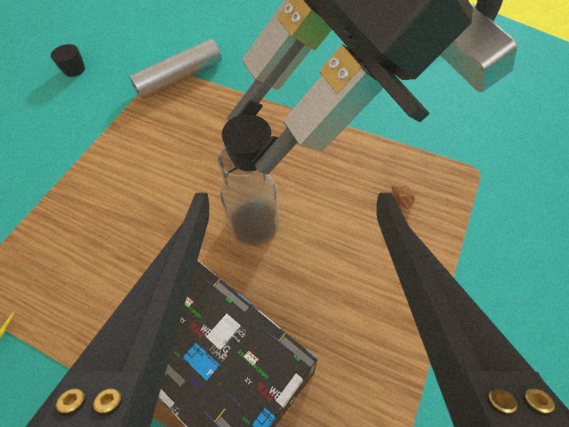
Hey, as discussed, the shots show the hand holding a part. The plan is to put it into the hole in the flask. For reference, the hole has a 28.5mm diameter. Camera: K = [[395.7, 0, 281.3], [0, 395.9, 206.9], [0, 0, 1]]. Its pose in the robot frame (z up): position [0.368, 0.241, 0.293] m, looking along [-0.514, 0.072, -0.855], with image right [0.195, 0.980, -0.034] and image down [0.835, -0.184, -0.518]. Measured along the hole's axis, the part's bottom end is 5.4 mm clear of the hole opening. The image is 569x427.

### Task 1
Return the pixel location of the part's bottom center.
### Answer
[249, 156]
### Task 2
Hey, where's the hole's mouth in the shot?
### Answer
[241, 157]
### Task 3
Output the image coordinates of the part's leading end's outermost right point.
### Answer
[267, 153]
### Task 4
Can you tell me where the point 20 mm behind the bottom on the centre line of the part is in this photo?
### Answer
[246, 136]
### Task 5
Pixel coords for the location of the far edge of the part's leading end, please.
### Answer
[246, 142]
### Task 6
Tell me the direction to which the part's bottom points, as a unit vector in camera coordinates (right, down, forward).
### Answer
[0.00, 0.48, 0.88]
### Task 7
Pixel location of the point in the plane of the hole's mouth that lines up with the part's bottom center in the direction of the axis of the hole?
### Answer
[250, 161]
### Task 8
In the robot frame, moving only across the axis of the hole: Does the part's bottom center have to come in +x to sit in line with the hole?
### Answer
No
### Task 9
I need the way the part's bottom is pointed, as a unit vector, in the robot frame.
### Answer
[-0.05, -0.03, -1.00]
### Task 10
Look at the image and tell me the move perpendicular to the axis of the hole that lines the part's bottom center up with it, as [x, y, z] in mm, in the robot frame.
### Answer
[-4.9, -5.1, 0.0]
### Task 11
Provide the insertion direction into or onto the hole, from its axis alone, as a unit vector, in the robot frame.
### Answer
[0.00, 0.00, -1.00]
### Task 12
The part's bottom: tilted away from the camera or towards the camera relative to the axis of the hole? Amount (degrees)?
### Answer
Away, 3°
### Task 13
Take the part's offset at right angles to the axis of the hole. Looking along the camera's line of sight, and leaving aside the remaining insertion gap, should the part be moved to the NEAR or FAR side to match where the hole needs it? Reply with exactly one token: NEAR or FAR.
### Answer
FAR
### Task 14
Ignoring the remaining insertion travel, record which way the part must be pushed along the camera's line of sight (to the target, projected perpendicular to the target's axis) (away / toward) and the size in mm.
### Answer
Away, 4.9 mm
